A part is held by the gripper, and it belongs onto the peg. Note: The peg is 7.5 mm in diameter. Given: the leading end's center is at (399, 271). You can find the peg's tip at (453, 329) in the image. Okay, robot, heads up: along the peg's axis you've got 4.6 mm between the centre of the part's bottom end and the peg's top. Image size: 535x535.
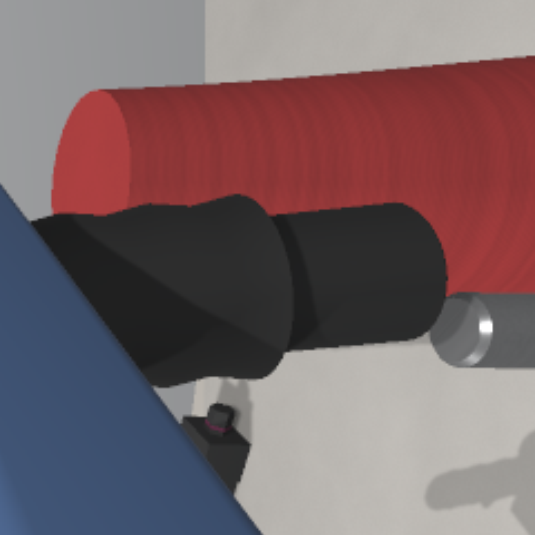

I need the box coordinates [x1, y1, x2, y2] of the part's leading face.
[355, 202, 449, 340]

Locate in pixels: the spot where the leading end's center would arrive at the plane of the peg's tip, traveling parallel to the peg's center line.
(445, 272)

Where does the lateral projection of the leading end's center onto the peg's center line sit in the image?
(407, 329)

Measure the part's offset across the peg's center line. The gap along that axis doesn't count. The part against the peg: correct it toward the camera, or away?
toward the camera

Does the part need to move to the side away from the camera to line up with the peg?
No

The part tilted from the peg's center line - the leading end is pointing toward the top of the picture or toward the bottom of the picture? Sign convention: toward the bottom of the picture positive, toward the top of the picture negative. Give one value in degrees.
-7

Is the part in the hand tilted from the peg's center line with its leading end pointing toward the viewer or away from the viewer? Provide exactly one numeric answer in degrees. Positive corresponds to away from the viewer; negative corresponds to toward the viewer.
-5
